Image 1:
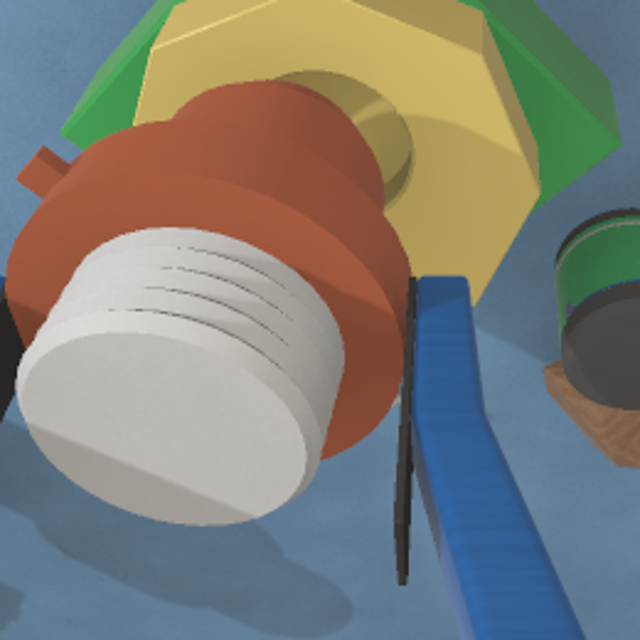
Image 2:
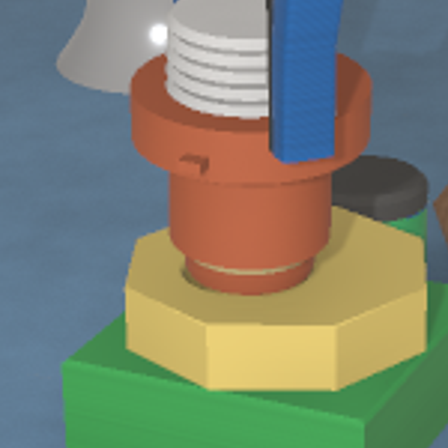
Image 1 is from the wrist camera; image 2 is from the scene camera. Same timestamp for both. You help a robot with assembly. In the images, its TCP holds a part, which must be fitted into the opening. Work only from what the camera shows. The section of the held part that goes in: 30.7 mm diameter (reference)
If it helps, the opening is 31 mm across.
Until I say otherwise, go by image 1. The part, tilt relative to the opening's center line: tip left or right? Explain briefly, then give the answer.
Tip at (284, 156)
50 mm back along its center line: (199, 357)
If it were straight, that would be at (226, 359)
The difference has a component of 26.9 px left
At about 7.63 px/mm, that's 26.9 / 7.63 = 3.5 mm
Its tail end leans asin(3.5 / 50) = 4° that way, so its tip points right
Answer: right

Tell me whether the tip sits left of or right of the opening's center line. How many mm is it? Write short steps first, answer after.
Tip at (284, 156), opening at (323, 154)
Gap along the axis ≈ 3.3 mm
Pushed straight in, it lands at (287, 145)
Its miss has a component of 37.0 px left
Scale that way ≈ 5.8 px/mm
Offset = 37.0 / 5.8 = 6.4 mm
Answer: left, 6.4 mm
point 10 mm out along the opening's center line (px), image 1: (315, 186)
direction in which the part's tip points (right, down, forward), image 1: [0.09, -0.65, 0.75]
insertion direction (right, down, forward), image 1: [0.02, -0.66, 0.75]
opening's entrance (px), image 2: (247, 267)
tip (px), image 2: (249, 265)
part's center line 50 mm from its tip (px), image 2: (250, 69)
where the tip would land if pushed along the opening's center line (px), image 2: (249, 278)

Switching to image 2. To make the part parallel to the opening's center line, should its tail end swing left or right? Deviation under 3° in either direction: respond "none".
none
